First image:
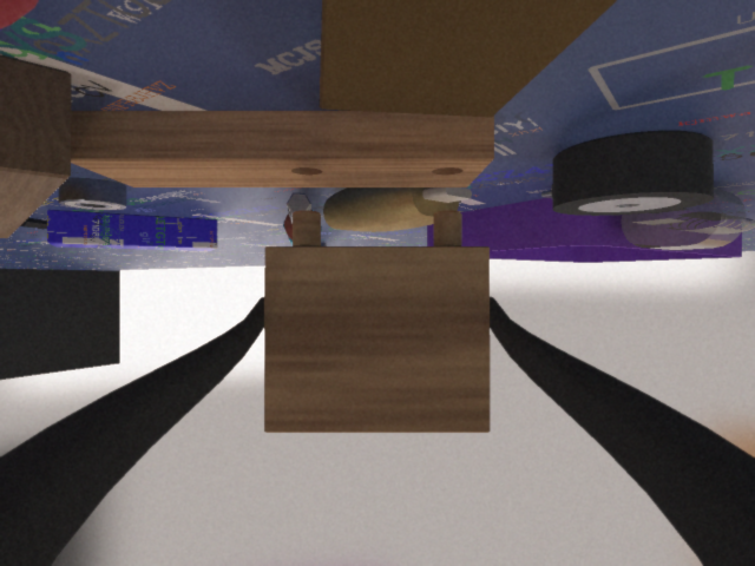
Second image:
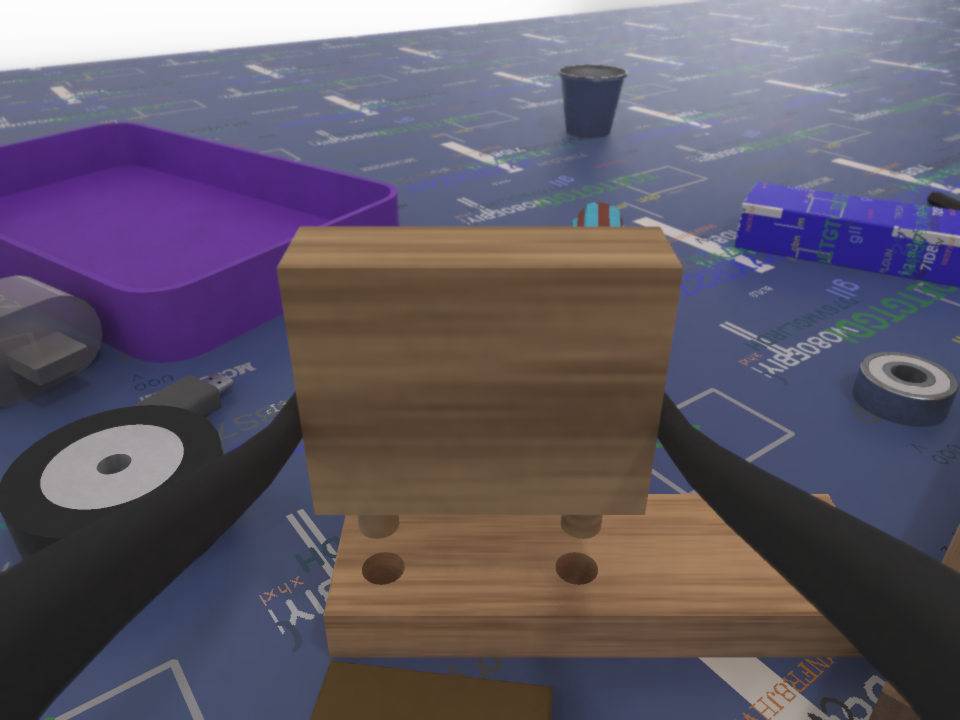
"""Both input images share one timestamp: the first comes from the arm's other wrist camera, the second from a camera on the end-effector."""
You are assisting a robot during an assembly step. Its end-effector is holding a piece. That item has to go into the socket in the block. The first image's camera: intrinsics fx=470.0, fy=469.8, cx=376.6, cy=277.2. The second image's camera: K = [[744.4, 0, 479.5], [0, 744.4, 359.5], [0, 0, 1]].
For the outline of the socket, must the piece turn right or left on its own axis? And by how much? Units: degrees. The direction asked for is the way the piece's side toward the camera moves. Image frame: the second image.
0 degrees
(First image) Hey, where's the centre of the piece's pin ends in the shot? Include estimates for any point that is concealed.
[377, 212]
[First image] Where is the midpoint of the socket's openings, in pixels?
[377, 171]
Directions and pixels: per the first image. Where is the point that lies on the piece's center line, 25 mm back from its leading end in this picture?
[377, 307]
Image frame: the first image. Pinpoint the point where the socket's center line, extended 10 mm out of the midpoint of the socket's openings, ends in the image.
[377, 209]
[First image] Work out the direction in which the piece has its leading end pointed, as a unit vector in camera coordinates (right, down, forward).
[0.00, -1.00, 0.01]
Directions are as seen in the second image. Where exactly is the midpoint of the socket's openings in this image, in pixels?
[479, 568]
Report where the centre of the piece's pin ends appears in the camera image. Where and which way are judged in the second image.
[479, 526]
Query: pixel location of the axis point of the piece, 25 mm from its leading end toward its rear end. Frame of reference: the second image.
[479, 415]
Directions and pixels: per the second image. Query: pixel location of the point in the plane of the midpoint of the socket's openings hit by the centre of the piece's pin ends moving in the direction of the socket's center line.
[479, 568]
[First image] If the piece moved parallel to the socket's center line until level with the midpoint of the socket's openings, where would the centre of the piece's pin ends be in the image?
[377, 171]
